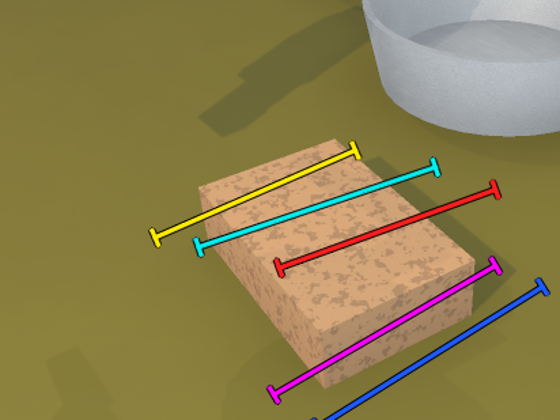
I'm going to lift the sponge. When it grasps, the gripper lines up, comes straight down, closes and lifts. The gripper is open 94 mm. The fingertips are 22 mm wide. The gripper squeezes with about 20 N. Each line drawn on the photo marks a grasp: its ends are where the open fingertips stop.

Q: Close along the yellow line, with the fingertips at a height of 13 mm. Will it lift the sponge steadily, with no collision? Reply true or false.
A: true
